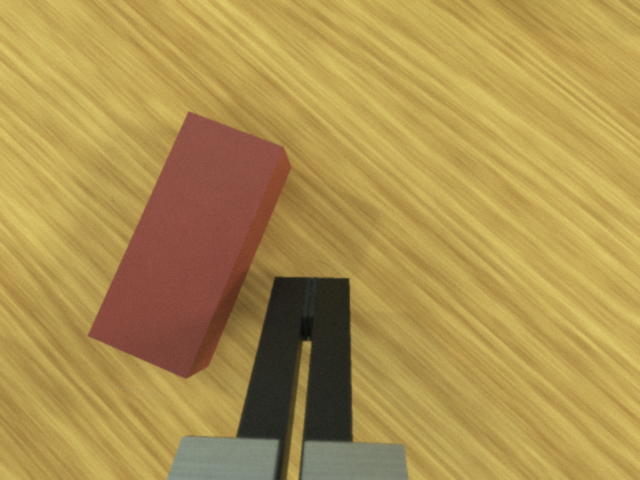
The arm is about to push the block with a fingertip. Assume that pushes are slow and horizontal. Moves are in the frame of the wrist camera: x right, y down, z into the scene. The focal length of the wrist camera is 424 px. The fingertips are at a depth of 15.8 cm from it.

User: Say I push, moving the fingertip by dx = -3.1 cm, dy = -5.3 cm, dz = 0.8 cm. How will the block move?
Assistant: It slides, and turns counterclockwise by about 35° (seen from above).

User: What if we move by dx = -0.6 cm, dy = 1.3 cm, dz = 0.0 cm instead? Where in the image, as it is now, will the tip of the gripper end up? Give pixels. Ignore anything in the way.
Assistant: (296, 324)

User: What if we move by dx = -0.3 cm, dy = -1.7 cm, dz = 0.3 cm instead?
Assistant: (305, 242)

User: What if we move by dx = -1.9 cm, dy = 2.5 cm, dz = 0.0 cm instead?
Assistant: (260, 357)
